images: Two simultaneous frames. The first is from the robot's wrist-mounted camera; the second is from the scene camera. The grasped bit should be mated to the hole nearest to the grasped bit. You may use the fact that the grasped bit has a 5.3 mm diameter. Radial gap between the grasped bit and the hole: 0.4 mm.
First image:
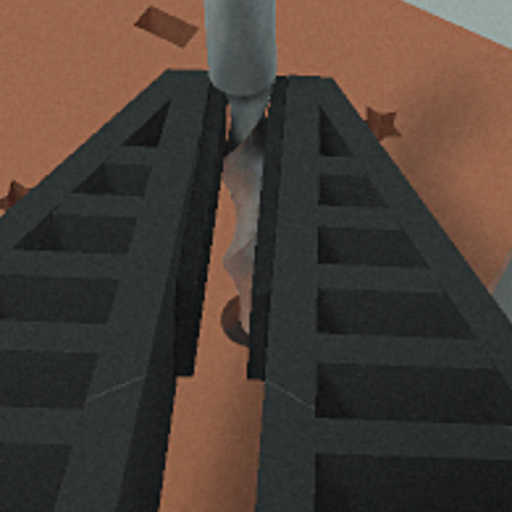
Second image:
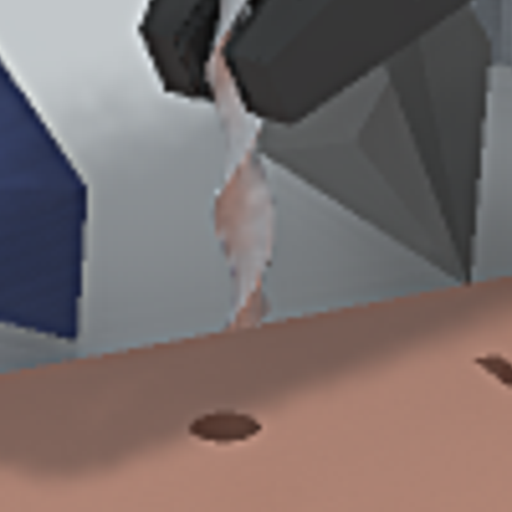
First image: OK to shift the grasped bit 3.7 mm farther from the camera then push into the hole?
No. Swing the grasped bit's top 3° right and 6° closer to the camera, pivoting on its bottom. Then make that move, and guide it straight in.

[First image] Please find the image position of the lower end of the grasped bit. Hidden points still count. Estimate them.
[253, 309]

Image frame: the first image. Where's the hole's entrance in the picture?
[251, 319]

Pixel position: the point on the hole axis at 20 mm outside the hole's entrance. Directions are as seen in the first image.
[255, 207]

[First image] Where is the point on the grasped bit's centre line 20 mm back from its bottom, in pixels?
[247, 169]

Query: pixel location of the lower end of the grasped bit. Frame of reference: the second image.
[247, 318]

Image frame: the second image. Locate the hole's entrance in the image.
[224, 427]

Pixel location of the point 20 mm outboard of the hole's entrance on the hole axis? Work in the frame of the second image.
[220, 209]

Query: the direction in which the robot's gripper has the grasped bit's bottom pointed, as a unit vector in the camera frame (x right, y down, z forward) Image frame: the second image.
[-0.02, 0.84, 0.54]

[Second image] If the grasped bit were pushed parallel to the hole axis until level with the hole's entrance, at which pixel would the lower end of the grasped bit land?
[249, 411]

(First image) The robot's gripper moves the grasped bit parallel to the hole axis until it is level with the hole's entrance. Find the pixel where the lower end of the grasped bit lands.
[252, 354]

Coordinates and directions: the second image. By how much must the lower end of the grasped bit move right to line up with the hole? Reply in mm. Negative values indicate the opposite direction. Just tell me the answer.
-2.1

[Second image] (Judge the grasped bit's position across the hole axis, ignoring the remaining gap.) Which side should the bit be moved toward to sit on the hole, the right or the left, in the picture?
left
